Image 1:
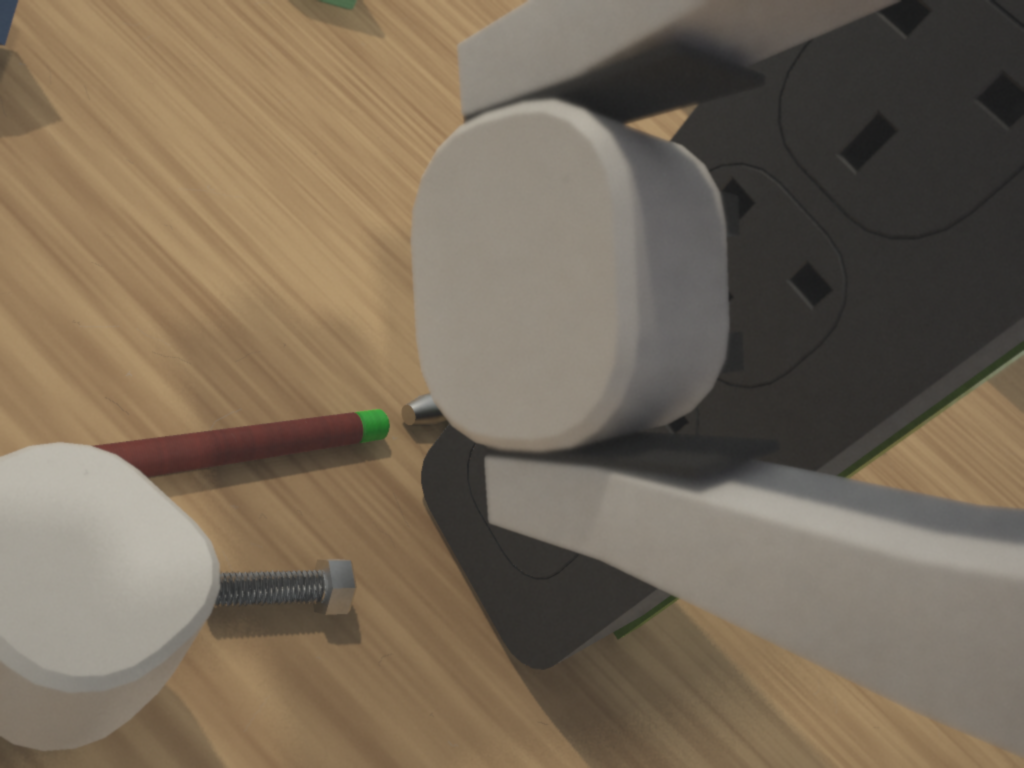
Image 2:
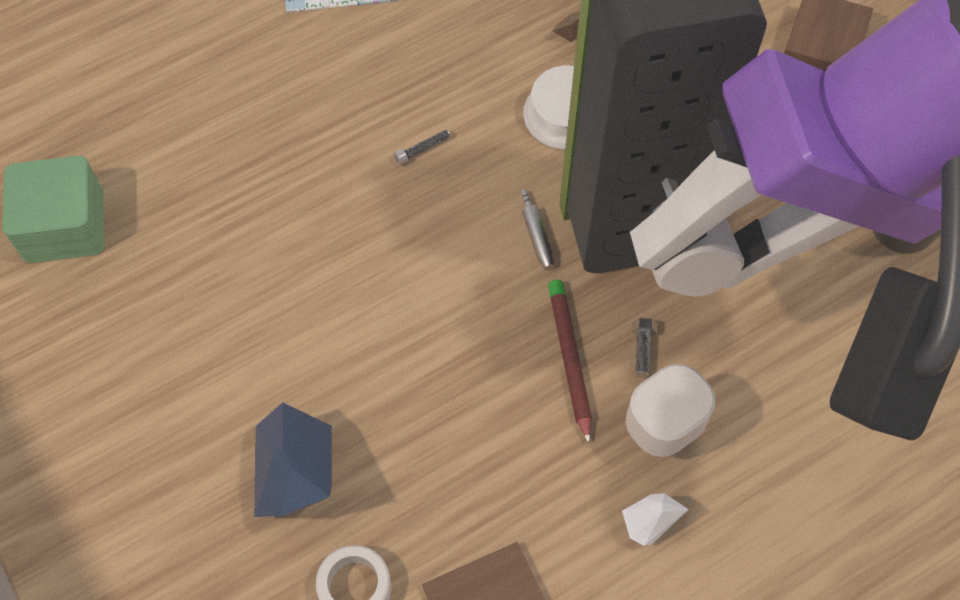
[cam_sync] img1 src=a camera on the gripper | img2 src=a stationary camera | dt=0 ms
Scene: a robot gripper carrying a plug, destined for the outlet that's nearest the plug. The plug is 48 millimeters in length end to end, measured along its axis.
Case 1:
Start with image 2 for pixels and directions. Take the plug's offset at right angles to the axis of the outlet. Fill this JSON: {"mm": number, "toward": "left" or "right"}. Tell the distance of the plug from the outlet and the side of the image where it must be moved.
{"mm": 1, "toward": "left"}
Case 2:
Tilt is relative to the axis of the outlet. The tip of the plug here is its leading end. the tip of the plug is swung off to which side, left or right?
left
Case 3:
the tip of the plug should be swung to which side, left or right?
right
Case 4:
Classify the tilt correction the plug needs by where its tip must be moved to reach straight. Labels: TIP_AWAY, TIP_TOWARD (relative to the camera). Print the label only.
TIP_TOWARD
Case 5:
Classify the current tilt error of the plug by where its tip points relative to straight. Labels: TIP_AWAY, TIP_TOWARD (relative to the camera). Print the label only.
TIP_AWAY
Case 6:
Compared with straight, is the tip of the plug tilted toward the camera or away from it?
The tip is tilted 6° away from the camera.
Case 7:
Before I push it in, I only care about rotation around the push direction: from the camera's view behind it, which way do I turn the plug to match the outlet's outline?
Counterclockwise
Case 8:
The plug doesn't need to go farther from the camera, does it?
No, it doesn't.
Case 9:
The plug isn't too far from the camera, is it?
Yes, it is.
